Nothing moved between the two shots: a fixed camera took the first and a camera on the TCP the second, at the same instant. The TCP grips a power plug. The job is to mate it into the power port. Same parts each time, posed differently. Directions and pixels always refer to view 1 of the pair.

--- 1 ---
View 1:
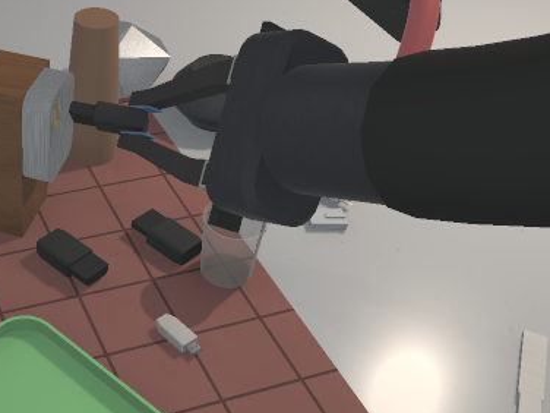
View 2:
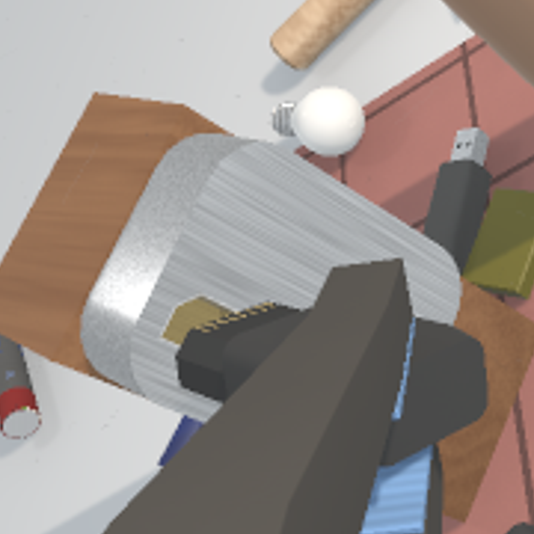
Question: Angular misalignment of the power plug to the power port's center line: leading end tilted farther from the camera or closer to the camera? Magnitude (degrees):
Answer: Closer, 2°
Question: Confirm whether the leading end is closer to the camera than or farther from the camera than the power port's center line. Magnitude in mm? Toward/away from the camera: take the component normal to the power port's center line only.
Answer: Closer, 3.4 mm
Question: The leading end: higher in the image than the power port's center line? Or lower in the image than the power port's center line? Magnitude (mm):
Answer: Higher, 4.3 mm
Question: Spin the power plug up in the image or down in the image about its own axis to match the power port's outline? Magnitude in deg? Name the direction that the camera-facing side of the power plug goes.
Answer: Up, 39°
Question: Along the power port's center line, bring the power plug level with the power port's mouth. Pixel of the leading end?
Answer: (56, 107)

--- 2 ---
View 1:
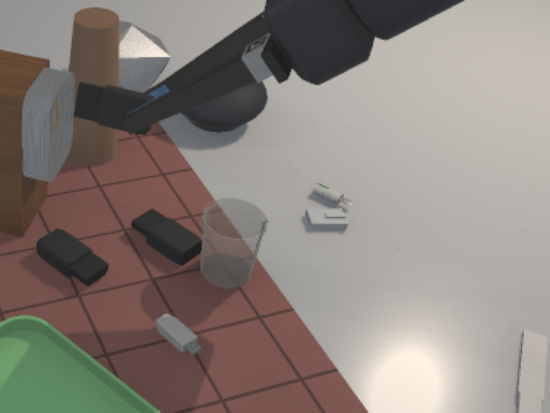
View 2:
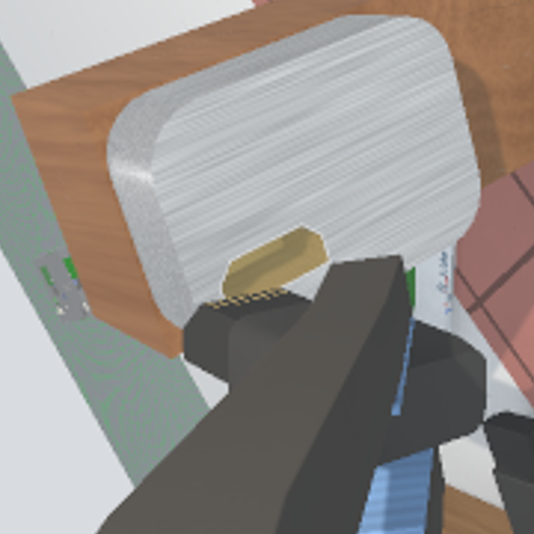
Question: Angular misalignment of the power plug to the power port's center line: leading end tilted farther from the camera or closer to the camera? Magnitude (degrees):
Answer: Farther, 1°
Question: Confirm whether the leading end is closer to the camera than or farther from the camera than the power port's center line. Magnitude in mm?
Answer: Closer, 8.9 mm
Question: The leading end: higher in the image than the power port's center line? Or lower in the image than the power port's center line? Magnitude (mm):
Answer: Higher, 13.2 mm
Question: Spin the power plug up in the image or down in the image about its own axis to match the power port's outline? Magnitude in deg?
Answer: Down, 17°
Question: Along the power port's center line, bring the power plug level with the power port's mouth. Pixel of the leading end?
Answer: (57, 93)
